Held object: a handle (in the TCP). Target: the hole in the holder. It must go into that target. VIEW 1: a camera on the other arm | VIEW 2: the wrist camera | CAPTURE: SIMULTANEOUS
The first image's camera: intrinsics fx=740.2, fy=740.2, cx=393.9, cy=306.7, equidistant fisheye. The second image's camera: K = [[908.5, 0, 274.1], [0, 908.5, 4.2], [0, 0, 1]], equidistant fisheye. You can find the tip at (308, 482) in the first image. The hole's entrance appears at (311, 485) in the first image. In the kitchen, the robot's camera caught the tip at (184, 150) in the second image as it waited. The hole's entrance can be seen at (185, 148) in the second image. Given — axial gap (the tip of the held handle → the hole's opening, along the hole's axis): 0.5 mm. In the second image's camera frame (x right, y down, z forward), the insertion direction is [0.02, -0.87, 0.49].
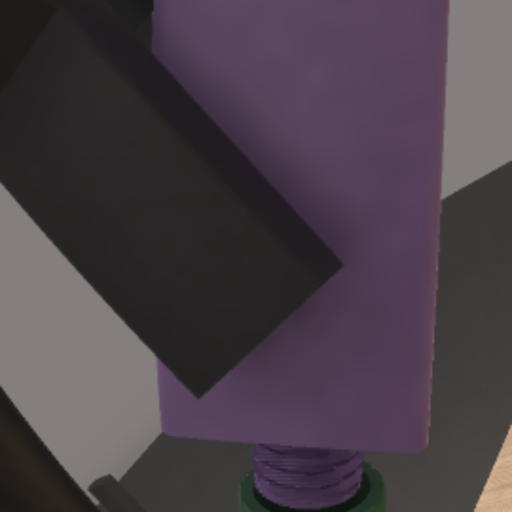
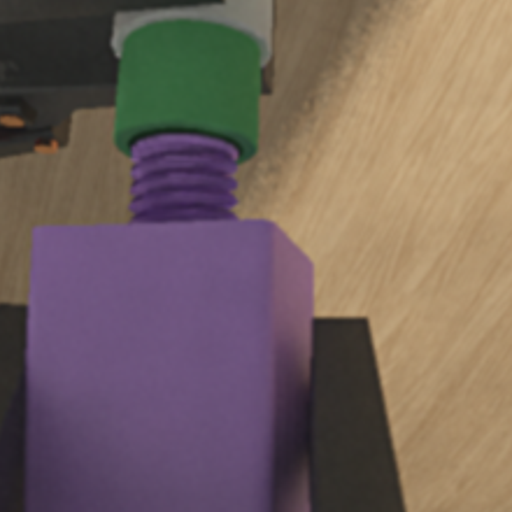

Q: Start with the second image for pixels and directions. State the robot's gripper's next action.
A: Swing the handle's rear end 2° toward the viewer, pivoting on its tip. Move the handle 0.5 mm away from the viewer. Then push it straight in.
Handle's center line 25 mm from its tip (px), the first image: (307, 319)
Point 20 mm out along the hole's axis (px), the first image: (304, 358)
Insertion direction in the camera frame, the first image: [0.00, 0.95, 0.32]
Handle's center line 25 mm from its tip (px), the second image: (181, 320)
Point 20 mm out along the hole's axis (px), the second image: (177, 281)
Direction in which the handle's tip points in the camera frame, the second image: [-0.01, -0.89, 0.45]
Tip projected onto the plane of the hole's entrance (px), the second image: (185, 147)
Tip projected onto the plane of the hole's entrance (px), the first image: (308, 485)
